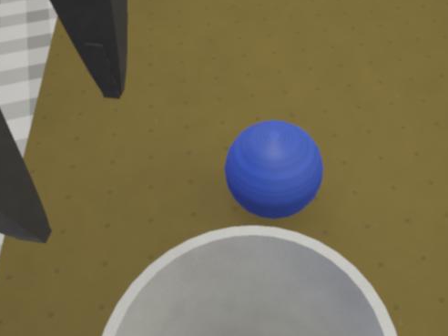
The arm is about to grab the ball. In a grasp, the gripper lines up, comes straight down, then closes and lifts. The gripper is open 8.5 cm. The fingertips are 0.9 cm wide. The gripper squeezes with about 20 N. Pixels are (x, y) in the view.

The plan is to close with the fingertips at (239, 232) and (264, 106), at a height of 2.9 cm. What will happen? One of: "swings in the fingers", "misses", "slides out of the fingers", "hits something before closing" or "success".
success
